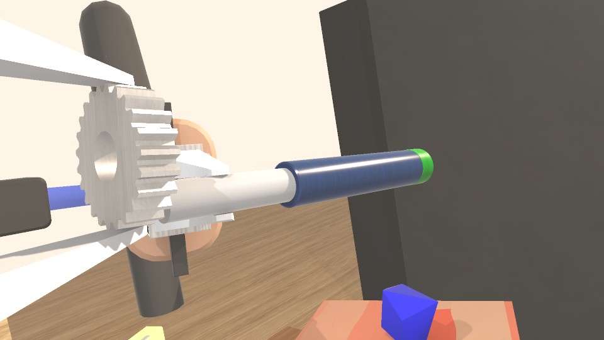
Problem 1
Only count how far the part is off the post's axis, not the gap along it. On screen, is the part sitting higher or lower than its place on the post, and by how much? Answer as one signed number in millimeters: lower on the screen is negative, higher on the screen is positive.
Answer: +13.7 mm
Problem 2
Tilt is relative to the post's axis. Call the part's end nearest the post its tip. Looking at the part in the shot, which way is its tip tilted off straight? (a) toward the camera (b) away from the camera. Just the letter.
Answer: b
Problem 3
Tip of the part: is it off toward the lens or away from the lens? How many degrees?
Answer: Away from the lens, 7°
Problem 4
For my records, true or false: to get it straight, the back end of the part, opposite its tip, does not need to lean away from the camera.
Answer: False
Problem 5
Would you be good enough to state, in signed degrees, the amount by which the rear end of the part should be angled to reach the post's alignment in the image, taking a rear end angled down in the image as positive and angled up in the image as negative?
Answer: +2°
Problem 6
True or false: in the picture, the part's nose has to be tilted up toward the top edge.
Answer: True
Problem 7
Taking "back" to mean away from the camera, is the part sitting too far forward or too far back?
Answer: too far forward
